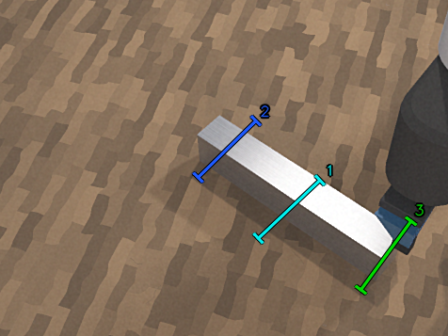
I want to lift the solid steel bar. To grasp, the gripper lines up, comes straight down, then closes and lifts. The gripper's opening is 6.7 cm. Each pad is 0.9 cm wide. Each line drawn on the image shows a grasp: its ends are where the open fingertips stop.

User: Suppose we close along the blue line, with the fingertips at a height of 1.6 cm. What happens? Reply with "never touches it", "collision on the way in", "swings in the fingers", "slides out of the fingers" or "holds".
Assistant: swings in the fingers
